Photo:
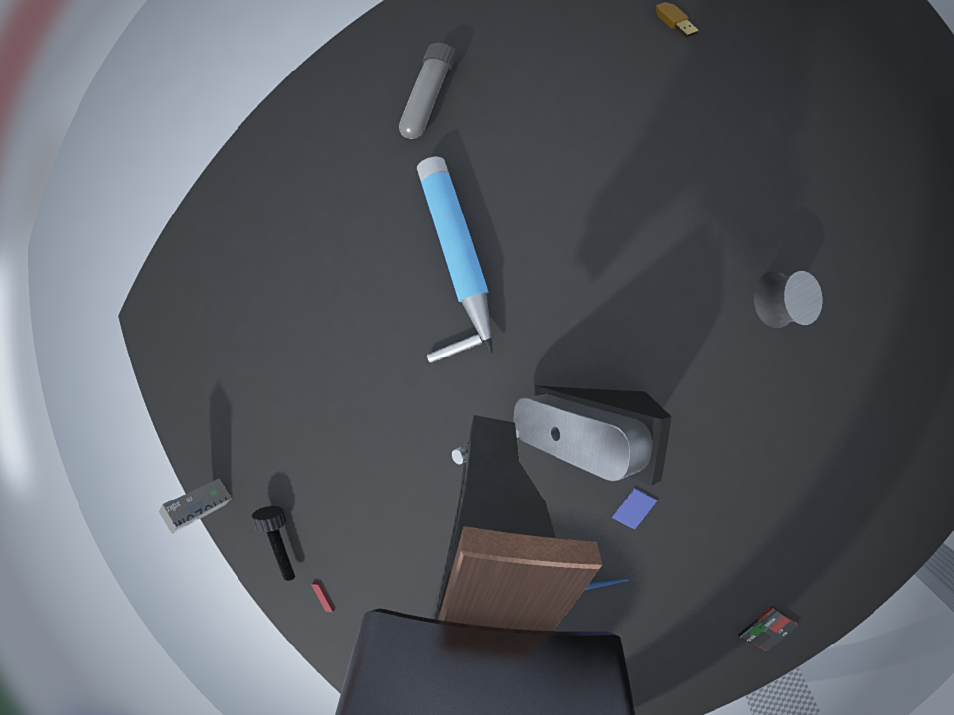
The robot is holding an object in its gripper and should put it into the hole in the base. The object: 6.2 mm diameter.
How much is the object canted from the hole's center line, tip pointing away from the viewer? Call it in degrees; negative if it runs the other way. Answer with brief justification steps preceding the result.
If it were straight, the object would be seen about 55° from end-on
It's seen about 44° from end-on
Its tail end leans 55 - 44 = 11° toward the viewer, so its tip points away from the viewer
Answer: +11

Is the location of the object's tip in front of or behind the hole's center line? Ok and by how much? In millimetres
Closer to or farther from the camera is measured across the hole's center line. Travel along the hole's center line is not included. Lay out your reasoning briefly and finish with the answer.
Tip at (513, 432), hole at (555, 433)
Gap along the axis ≈ 22.8 mm
Pushed straight in, it lands at (551, 425)
Its miss has a component of 2.4 px away from the viewer
Scale that way ≈ 1.36 px/mm
Offset = 2.4 / 1.36 = 1.8 mm
Answer: behind, 1.8 mm

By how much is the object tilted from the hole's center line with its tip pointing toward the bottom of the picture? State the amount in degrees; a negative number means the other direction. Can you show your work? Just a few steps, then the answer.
Tip at (513, 432)
30 mm back along its center line: (465, 453)
If it were straight, that would be at (454, 442)
The difference has a component of 12.6 px toward the bottom of the picture
At about 2.47 px/mm, that's 12.6 / 2.47 = 5.1 mm
Its tail end leans asin(5.1 / 30) = 10° that way, so its tip points toward the top of the picture
Answer: -10
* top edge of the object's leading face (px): (511, 425)
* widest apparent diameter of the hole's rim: 15 px
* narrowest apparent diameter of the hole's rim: 10 px
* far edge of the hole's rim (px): (550, 434)
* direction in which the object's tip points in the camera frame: [0.71, -0.14, 0.69]
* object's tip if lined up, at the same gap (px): (517, 441)
